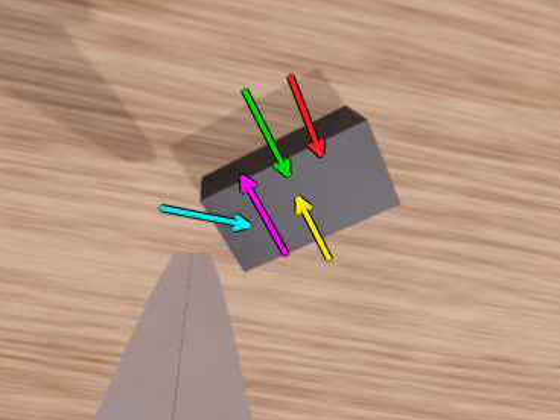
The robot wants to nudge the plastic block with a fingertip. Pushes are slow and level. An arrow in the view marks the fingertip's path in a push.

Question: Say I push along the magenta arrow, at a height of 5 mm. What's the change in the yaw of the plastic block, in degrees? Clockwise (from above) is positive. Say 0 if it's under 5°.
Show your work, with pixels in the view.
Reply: The push goes from (285, 253) to (242, 177).
In the view, it goes mostly up.
The center of mass is at (294, 189). Projected to the push's height, it's at (291, 182).
The push's line passes left of the center of mass.
Pushing up, left of the center of mass, turns it clockwise.
Answer: 47
